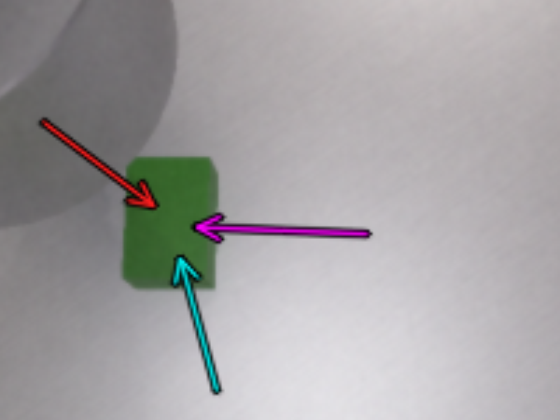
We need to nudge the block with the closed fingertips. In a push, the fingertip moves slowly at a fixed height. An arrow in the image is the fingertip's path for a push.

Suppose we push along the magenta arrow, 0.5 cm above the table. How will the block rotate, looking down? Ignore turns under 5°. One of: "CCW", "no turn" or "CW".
no turn
